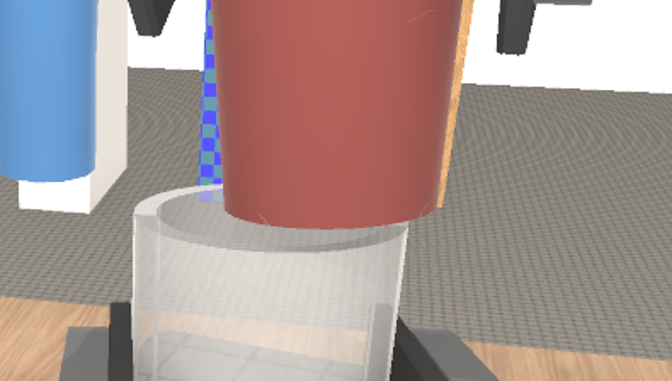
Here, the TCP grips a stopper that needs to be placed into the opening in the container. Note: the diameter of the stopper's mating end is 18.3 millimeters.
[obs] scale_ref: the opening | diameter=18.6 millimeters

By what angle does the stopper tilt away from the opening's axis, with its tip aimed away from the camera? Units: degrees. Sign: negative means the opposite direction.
-1

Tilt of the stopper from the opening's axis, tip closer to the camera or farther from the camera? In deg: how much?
1° closer

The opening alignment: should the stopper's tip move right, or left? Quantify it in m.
0.005 m left

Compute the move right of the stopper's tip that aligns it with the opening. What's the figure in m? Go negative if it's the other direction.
-0.005

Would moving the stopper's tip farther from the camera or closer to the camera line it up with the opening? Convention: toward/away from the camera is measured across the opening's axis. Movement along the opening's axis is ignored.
Farther

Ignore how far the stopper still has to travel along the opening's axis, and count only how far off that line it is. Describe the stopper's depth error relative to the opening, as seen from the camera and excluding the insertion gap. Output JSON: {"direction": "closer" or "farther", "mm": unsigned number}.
{"direction": "closer", "mm": 5}

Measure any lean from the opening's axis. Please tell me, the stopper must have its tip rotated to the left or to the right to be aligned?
To the left.

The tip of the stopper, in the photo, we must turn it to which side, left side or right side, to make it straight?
left

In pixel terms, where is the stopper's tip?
(328, 203)

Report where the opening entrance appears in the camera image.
(269, 214)

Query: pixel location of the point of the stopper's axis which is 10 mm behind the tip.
(332, 67)

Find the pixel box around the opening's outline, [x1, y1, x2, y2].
[156, 188, 384, 245]

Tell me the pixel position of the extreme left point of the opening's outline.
(157, 208)

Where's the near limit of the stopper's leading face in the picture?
(329, 229)

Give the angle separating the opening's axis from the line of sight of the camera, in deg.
76

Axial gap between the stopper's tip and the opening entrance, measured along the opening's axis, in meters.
0.002 m

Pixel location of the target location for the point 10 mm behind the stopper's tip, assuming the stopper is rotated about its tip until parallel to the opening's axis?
(341, 67)

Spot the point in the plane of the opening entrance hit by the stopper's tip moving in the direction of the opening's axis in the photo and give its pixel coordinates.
(326, 231)

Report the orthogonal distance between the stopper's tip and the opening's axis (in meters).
0.006
